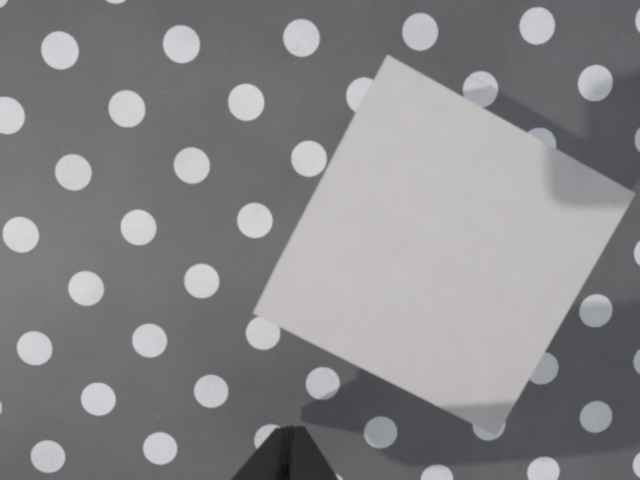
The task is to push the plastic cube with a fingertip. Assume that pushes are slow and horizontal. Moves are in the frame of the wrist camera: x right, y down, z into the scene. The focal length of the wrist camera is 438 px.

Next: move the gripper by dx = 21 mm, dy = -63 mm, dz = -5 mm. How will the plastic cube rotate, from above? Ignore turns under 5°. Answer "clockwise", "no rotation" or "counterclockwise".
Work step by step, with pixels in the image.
The push goes from (290, 433) to (355, 244).
In the image, it goes mostly up.
The center of mass is at (410, 240). Projected to the push's height, it's at (397, 235).
The push's line passes left of the center of mass.
Pushing up, left of the center of mass, turns it clockwise.
Answer: clockwise

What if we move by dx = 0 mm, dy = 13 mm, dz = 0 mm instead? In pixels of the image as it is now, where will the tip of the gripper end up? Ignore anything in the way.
(290, 472)
